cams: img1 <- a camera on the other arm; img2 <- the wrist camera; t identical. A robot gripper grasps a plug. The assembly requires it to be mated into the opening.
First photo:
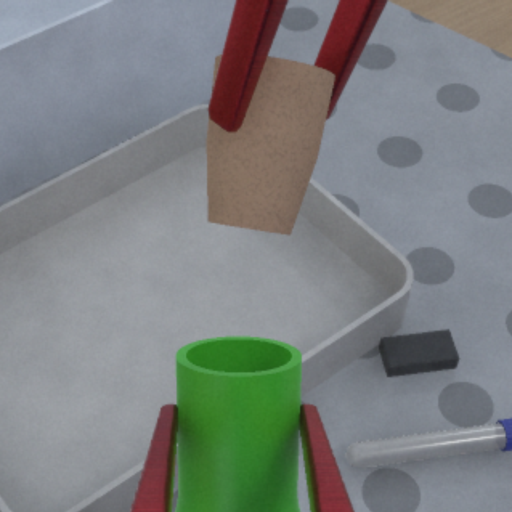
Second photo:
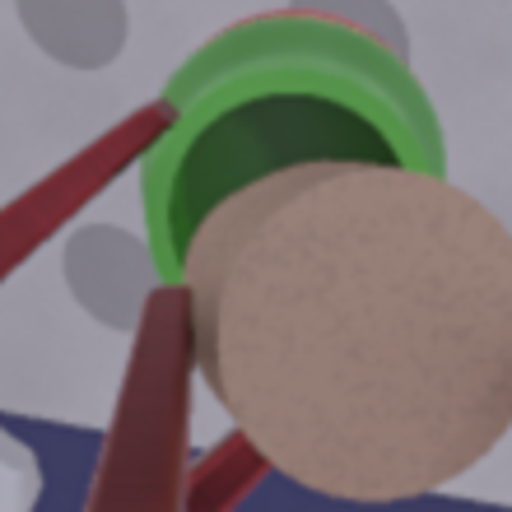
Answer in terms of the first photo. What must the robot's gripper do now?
Swing the plug's tail end 9 deg left and 10 deg toward the camera, pivoting on its leading end. Shift the plug 1.8 mm left and 2.0 mm away from the camera. Then guide it straight in.
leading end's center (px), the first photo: [249, 228]
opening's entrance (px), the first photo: [238, 354]
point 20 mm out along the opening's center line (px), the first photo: [239, 257]
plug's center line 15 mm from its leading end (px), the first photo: [262, 148]
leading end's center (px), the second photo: [284, 281]
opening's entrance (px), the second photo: [290, 214]
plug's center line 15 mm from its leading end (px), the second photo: [329, 307]
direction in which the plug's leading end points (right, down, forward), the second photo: [-0.22, -0.10, 0.97]
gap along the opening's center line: 26.0 mm
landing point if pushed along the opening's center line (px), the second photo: [286, 245]
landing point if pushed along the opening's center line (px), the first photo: [247, 358]
